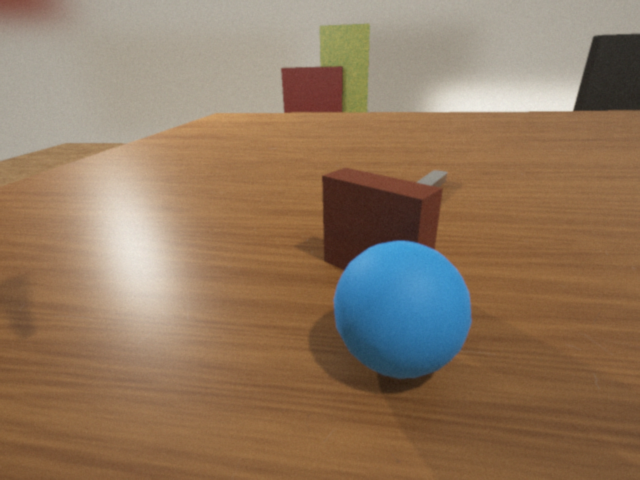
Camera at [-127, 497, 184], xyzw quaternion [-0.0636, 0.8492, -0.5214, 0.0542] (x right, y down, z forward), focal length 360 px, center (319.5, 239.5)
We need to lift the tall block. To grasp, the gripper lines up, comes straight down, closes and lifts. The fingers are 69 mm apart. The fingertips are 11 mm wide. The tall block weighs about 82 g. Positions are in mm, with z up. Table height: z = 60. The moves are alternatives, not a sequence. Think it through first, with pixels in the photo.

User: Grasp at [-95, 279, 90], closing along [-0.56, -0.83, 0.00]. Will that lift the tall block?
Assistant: Open fingertips: [291, 233] and [361, 201]
Their height above the table: 30 mm
Way in: clear.
The fingers overlap it by 30 mm from their tips.
Width at the pads: 21 mm
Once gripped, the pads press on it head-on.
Weight: about 82 g
Center of mass: [376, 229], 33 mm horizontally from the middle of where it's gripped
The pads can hold that.
Answer: Yes.

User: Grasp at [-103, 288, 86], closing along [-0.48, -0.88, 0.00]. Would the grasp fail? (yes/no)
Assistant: Open fingertips: [304, 249] and [367, 211]
Their height above the table: 26 mm
Way in: clear.
The fingers overlap it by 34 mm from their tips.
Width at the pads: 22 mm
Once gripped, the pads press on it head-on.
Weight: about 82 g
Center of mass: [376, 229], 24 mm horizontally from the middle of where it's gripped
The pads can hold that.
Answer: no

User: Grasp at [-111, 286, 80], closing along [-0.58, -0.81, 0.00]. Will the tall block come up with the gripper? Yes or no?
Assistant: Open fingertips: [315, 255] and [384, 220]
Their height above the table: 20 mm
Way in: clear.
The fingers overlap it by 41 mm from their tips.
Width at the pads: 22 mm
Once gripped, the pads press on it head-on.
Weight: about 82 g
Center of mass: [376, 229], 18 mm horizontally from the middle of where it's gripped
The pads can hold that.
Answer: Yes
